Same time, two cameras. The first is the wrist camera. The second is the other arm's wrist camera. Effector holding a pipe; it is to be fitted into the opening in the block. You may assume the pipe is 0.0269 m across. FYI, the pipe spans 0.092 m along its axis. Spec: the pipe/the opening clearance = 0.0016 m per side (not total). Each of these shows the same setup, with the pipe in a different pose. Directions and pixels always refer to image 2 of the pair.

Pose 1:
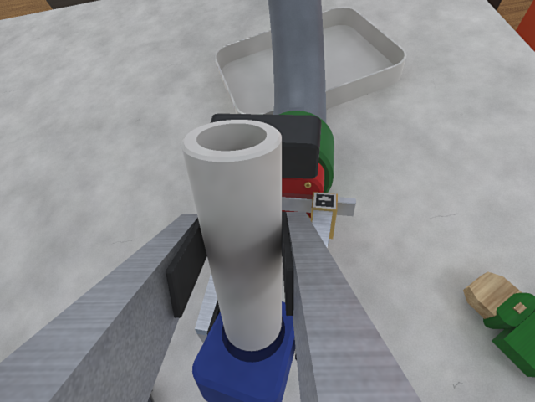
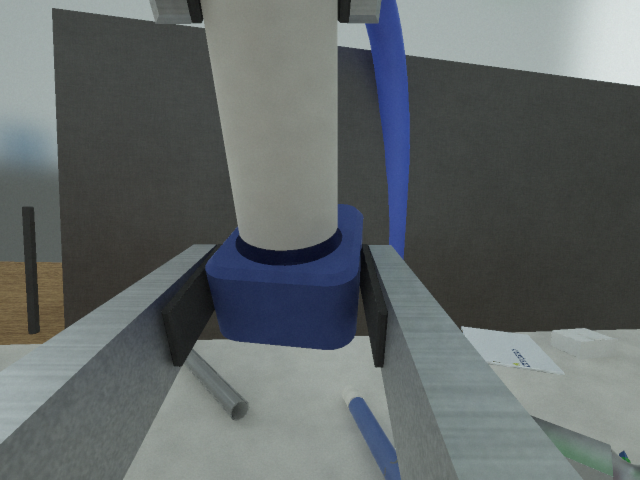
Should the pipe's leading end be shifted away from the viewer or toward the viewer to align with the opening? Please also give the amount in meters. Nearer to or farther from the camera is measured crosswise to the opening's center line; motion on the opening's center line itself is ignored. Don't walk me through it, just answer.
away, 0.0012 m
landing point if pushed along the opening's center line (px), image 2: [289, 238]
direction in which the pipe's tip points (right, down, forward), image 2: [0.02, 0.87, 0.49]

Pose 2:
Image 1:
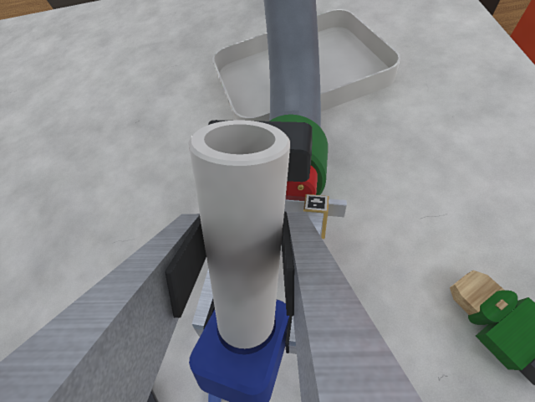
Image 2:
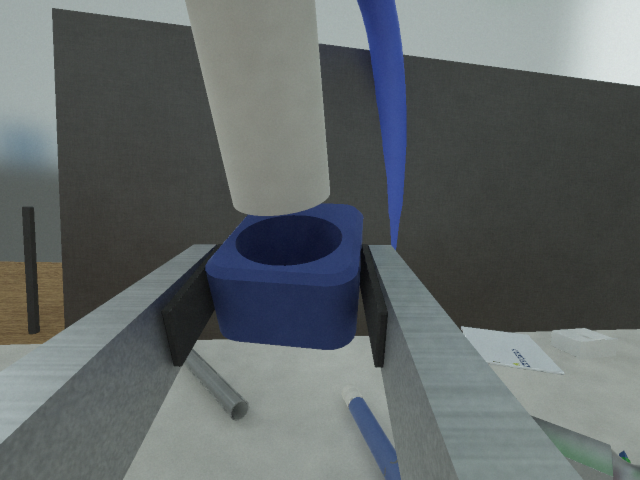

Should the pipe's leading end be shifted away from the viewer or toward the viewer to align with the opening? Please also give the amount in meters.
toward, 0.0039 m
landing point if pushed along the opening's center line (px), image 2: [285, 231]
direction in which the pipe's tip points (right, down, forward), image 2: [0.08, 0.87, 0.48]

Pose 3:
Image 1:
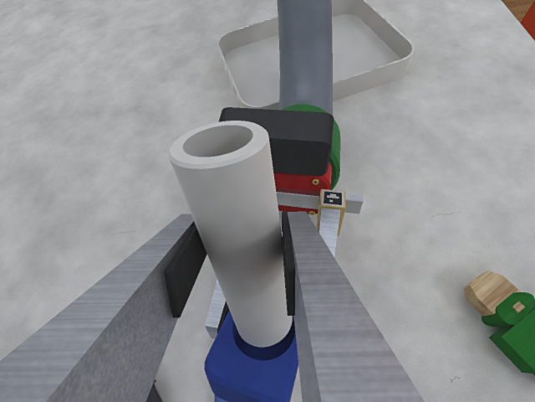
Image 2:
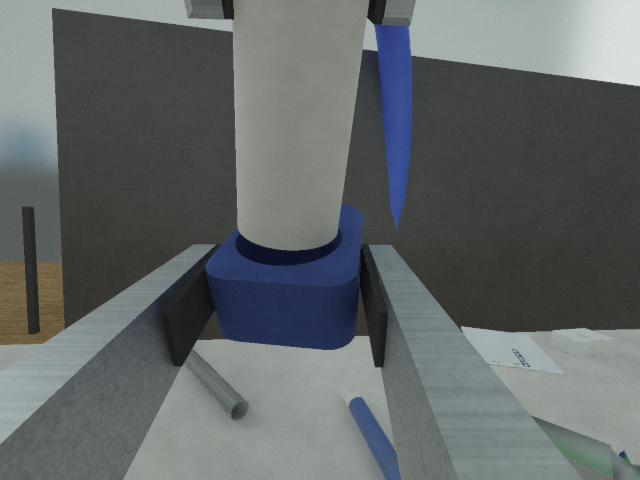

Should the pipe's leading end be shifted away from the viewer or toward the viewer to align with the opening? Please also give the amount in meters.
away, 0.0021 m
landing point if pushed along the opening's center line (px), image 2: [289, 240]
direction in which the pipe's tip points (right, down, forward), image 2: [-0.10, 0.88, 0.47]
